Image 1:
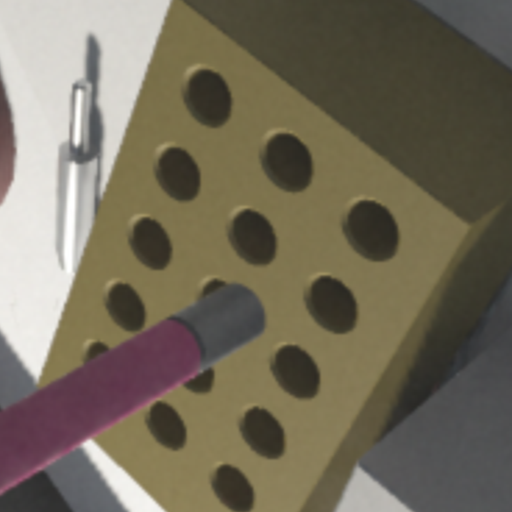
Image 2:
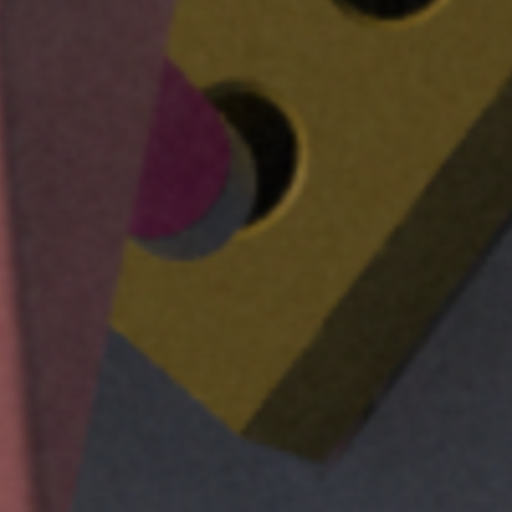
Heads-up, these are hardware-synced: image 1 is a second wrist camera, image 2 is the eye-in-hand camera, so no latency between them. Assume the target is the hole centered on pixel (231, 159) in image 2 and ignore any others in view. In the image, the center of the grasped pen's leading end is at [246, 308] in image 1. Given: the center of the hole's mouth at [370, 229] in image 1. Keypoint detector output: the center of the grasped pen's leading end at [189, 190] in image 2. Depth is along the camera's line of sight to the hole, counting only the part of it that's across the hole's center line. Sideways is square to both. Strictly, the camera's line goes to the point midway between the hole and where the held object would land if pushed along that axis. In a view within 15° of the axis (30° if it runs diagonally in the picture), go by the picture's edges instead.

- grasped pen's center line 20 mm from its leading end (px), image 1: [140, 370]
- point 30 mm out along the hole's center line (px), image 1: [242, 315]
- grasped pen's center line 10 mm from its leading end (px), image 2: [166, 168]
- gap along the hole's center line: 35 mm
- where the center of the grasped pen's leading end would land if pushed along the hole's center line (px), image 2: [283, 248]
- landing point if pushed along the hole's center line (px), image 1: [398, 207]
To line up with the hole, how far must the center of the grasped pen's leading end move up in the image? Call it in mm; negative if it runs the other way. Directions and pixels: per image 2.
6
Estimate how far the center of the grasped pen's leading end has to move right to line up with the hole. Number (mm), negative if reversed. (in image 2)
-4
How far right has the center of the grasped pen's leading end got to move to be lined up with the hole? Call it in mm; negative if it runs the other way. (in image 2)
-4
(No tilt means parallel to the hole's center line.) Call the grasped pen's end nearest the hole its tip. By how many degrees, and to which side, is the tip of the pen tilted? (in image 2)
3° to the left
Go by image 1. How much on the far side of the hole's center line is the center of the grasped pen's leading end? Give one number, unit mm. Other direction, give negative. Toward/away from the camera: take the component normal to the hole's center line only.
-7
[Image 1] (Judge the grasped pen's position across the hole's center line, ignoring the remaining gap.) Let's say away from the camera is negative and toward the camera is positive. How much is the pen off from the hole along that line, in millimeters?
+7 mm
